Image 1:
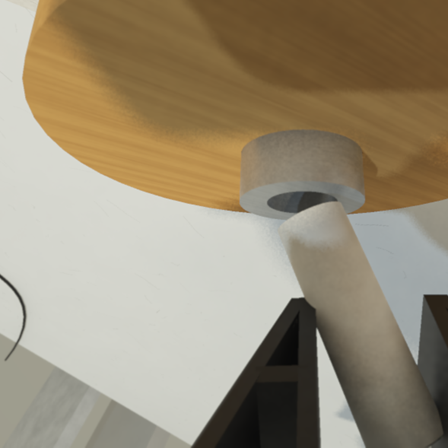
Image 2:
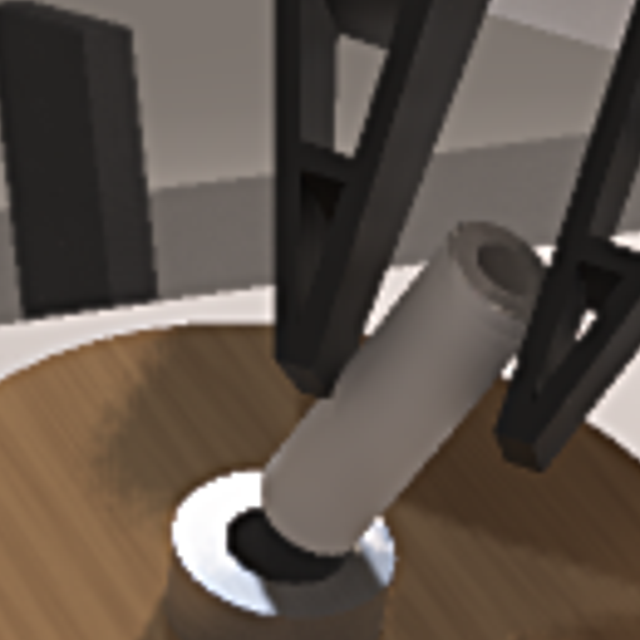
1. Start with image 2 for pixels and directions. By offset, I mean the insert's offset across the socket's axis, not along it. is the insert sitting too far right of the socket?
yes

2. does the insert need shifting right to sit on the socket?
no

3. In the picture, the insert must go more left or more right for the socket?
More left

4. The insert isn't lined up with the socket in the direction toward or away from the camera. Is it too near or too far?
Too far

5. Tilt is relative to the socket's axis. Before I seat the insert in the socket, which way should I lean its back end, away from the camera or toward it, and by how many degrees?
Away from the camera, by 5.6 degrees.

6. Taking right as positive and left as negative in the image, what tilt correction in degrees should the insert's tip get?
21.2°
